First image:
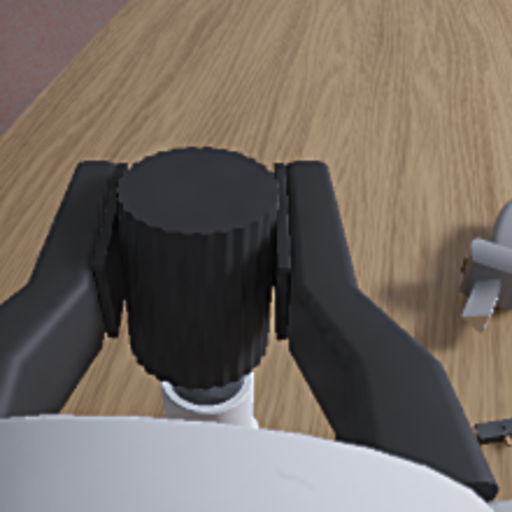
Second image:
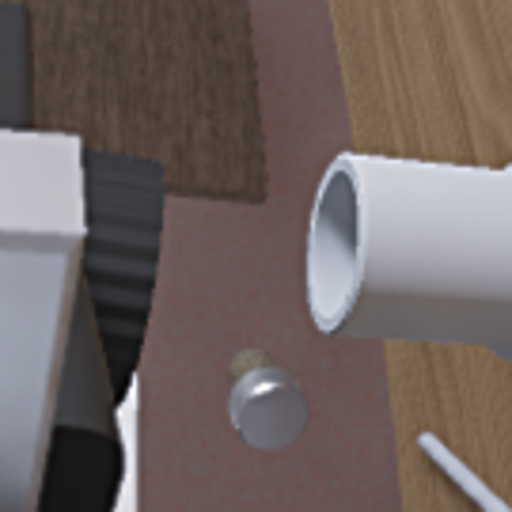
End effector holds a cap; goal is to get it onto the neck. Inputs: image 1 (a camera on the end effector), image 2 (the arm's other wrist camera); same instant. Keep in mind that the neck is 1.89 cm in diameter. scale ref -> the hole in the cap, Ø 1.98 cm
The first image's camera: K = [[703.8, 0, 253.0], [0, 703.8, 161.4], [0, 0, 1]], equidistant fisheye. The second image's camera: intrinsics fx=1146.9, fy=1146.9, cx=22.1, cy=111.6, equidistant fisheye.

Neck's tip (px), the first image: (206, 375)
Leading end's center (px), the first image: (198, 337)
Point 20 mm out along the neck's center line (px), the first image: (203, 307)
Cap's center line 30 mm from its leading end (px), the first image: (198, 192)
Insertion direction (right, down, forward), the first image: [-0.02, 0.83, 0.56]
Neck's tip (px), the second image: (333, 244)
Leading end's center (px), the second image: (139, 285)
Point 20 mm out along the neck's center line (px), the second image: (144, 225)
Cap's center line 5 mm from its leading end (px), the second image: (87, 276)
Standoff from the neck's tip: 21 mm
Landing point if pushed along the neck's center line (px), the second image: (345, 303)
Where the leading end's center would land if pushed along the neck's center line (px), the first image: (203, 408)
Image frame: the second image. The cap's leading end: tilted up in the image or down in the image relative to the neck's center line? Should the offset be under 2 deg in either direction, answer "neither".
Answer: Down
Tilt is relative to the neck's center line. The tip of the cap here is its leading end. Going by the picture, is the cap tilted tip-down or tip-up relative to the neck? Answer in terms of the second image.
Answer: tip-down
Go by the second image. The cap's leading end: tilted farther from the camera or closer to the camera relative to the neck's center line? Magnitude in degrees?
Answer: Closer, 1.9 deg
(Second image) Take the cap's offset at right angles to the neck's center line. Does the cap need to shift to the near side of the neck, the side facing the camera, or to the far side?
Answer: far
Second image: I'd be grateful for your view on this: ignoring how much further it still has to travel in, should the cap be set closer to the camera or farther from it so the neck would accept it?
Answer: farther
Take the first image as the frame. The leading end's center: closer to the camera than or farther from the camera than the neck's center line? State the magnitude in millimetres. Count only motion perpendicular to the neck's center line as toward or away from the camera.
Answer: Closer, 8 mm
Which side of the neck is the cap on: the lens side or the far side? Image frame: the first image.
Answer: the lens side
